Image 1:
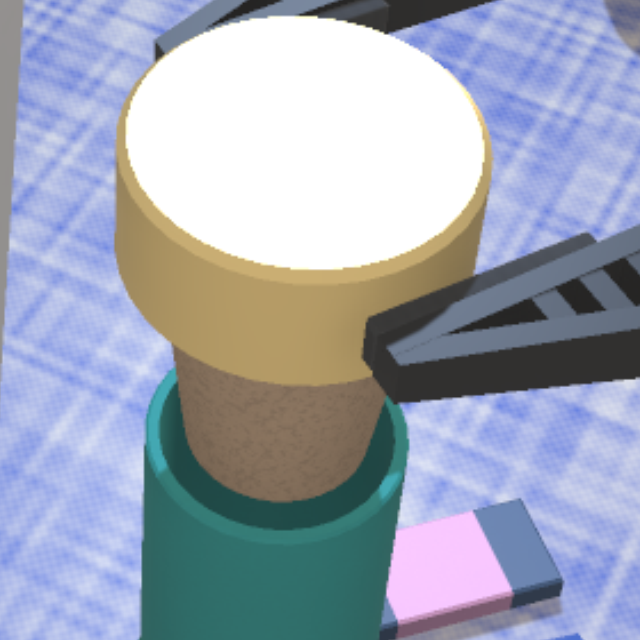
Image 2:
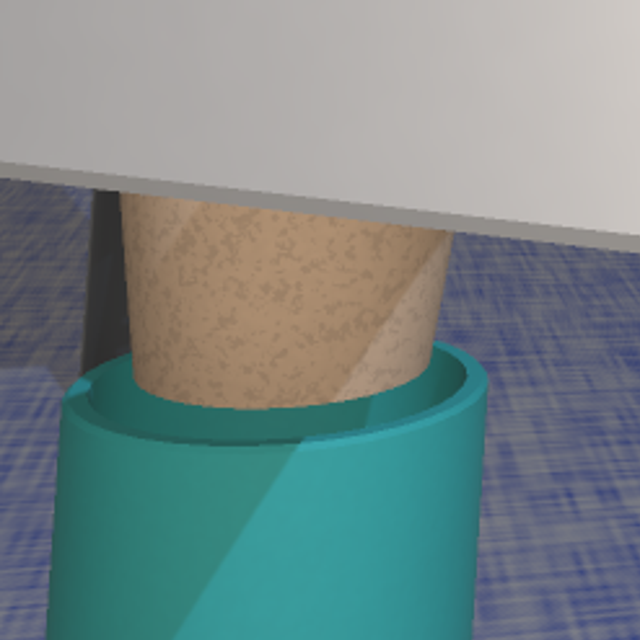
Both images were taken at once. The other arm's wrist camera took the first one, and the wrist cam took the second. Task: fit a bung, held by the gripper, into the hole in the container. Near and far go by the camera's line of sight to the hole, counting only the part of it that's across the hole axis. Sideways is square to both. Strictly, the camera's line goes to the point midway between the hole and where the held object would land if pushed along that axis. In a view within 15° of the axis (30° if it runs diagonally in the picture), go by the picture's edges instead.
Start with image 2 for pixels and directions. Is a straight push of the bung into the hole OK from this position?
Yes. It's lined up and straight, so slide it straight in.
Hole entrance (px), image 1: (276, 431)
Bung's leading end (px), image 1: (277, 424)
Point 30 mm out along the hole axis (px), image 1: (293, 251)
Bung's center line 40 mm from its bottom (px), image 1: (300, 176)
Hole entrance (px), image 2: (285, 379)
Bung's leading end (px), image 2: (286, 364)
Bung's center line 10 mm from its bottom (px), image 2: (294, 231)
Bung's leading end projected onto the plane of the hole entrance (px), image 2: (285, 379)
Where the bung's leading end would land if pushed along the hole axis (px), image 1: (276, 431)
